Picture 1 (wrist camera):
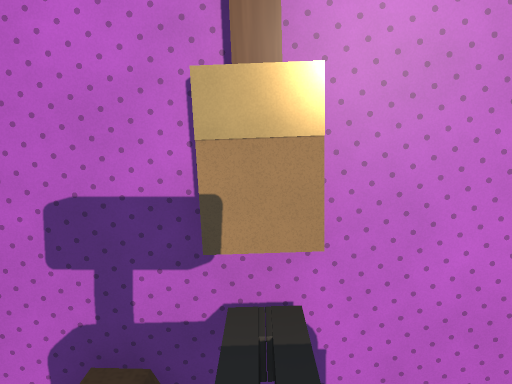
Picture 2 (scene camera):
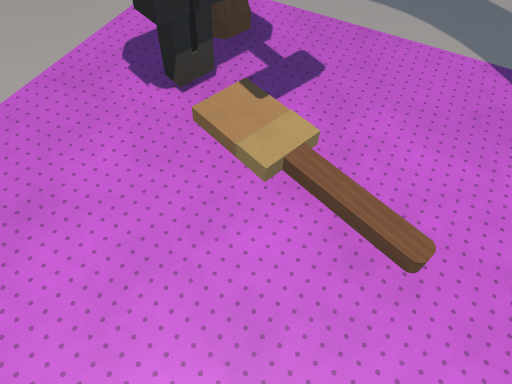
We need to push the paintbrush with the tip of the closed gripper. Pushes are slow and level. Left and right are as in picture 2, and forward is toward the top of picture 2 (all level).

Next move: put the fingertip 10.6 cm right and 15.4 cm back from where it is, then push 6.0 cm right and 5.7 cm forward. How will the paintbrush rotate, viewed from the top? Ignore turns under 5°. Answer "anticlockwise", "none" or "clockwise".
anticlockwise
